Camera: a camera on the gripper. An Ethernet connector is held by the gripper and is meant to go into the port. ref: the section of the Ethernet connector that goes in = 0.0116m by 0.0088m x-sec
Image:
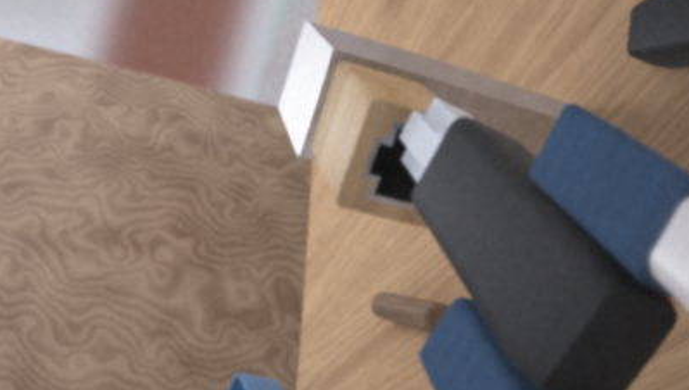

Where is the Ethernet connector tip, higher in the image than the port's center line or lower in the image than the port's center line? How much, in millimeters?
6.9 mm higher

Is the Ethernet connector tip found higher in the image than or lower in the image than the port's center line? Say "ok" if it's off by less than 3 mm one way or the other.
higher

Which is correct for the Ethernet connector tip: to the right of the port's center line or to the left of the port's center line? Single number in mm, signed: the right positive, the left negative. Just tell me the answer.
3.2

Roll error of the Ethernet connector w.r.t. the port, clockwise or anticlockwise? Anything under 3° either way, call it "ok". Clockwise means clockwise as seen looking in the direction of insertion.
clockwise

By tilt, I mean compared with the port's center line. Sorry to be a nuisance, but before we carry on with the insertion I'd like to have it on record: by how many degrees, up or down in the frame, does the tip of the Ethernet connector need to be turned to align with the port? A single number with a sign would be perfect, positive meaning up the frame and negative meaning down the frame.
-3°

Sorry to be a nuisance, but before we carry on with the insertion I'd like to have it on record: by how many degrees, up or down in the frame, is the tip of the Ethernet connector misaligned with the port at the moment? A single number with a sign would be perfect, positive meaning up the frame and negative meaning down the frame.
+3°

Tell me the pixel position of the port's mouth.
[405, 166]

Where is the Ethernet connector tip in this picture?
[434, 135]

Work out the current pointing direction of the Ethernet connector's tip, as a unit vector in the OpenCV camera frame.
[-0.02, -0.37, 0.93]

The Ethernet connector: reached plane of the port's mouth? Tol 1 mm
no

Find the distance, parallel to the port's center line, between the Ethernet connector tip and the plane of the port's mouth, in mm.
3.8 mm

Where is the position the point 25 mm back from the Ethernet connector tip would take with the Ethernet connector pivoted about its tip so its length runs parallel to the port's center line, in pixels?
[492, 196]

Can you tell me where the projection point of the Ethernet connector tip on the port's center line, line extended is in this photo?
[411, 175]

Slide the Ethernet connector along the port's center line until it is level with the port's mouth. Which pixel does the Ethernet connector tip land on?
[426, 128]
